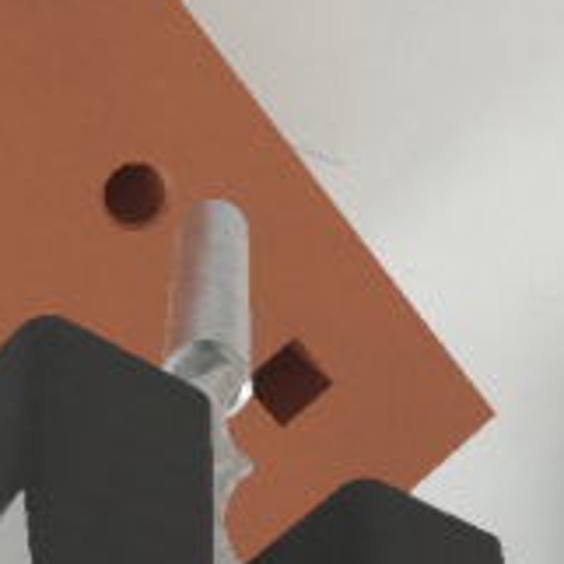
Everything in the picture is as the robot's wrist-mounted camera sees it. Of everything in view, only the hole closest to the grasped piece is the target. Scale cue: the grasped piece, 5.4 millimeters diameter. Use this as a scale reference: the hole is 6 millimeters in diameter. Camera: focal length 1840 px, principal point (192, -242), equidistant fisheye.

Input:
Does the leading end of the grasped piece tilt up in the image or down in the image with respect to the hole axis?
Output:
Up
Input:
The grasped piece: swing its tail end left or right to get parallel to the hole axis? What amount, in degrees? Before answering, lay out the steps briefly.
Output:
Leading end at (212, 231)
30 mm back along its center line: (206, 369)
If it were straight, that would be at (367, 346)
The difference has a component of 152.3 px left
At about 15.43 px/mm, that's 152.3 / 15.43 = 9.9 mm
Its tail end leans asin(9.9 / 30) = 19° that way, so its leading end points right
=> Right, 19°
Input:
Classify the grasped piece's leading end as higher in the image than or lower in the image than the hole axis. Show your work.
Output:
Leading end at (212, 231), hole at (136, 194)
Gap along the axis ≈ 28.4 mm
Pushed straight in, it lands at (112, 155)
Its miss has a component of 40.9 px up in the image
Scale that way ≈ 10.6 px/mm
Offset = 40.9 / 10.6 = 3.9 mm
=> Higher
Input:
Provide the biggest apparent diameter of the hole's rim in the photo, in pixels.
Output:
65 px
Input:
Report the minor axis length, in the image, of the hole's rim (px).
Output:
60 px
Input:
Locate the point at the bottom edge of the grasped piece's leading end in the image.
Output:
(212, 257)
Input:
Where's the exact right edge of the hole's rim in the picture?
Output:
(167, 192)
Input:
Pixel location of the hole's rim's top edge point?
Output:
(136, 163)
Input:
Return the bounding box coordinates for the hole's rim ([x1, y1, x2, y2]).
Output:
[105, 163, 167, 226]
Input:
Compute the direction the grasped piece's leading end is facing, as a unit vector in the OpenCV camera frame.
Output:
[0.02, -0.03, 1.00]
